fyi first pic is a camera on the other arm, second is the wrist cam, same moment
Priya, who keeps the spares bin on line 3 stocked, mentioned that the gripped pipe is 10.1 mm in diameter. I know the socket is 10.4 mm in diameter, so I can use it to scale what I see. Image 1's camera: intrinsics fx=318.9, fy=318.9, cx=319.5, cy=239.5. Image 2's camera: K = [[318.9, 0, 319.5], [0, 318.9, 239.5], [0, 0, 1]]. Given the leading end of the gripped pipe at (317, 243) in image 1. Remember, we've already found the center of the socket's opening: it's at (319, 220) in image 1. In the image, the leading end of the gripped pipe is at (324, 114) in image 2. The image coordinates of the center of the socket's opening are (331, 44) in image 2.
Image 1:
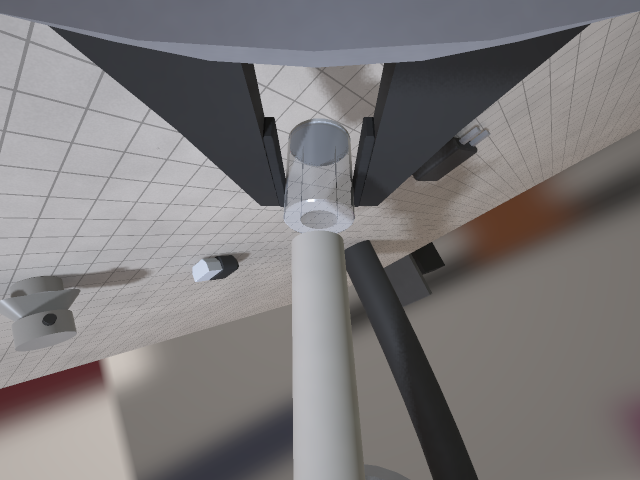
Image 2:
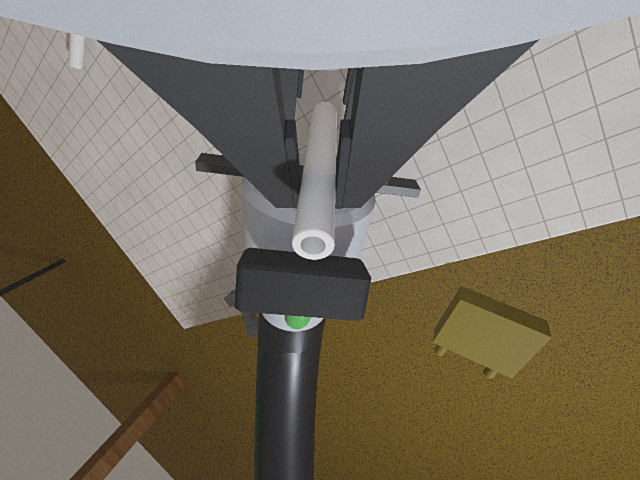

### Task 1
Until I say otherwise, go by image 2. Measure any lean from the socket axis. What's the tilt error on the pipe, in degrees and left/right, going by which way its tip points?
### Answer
3° right
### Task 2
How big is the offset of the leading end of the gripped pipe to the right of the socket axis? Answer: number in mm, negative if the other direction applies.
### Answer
-4.6
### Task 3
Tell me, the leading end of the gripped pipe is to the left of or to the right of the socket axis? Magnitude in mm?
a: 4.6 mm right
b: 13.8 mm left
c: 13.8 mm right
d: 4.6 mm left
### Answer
d
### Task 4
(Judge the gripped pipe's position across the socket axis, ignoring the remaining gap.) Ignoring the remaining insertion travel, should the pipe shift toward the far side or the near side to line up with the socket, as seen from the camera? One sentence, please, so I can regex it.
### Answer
It should shift toward the near side.
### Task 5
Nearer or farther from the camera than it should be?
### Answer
farther
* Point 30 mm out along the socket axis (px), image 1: (319, 329)
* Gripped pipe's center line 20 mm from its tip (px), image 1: (322, 351)
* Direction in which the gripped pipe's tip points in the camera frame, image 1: [-0.05, -0.89, 0.45]
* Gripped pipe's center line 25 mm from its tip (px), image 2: (322, 142)
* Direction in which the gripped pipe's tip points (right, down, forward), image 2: [0.05, -0.69, 0.72]
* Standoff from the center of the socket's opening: 17.6 mm
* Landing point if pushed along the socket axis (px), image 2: (324, 98)
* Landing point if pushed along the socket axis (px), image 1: (317, 170)
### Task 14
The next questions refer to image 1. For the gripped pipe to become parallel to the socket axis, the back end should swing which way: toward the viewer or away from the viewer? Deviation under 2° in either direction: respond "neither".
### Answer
neither
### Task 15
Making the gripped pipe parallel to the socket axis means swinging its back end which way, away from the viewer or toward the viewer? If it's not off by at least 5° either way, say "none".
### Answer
none
